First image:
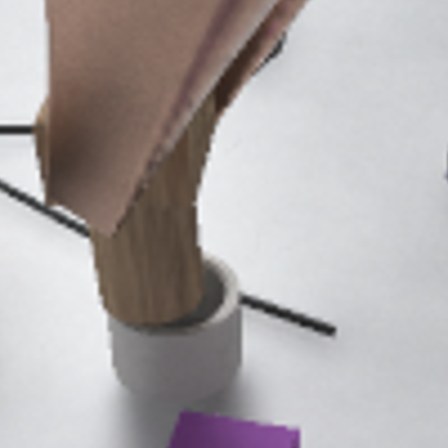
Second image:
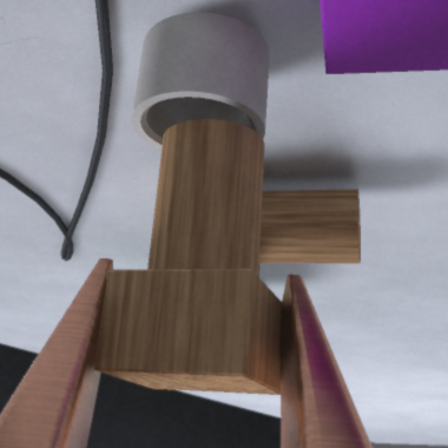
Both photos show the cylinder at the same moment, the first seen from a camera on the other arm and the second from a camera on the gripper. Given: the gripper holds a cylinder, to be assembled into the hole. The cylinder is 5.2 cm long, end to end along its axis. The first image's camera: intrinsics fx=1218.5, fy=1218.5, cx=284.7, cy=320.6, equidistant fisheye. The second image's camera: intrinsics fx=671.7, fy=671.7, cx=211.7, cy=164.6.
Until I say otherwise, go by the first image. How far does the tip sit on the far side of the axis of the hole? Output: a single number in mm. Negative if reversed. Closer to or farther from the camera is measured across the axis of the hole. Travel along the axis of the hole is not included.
-1.7
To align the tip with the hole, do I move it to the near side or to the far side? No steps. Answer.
far side
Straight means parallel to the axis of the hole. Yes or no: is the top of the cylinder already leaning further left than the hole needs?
yes
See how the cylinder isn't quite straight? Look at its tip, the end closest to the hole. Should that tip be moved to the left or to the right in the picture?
Left
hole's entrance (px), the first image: (172, 290)
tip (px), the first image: (152, 290)
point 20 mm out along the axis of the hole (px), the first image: (167, 217)
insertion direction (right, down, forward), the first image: [-0.01, 0.74, 0.67]
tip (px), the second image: (213, 143)
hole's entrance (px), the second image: (198, 128)
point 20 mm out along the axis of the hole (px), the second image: (188, 211)
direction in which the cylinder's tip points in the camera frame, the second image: [0.08, -0.91, 0.40]
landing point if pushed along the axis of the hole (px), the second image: (214, 135)
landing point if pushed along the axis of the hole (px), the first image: (153, 297)
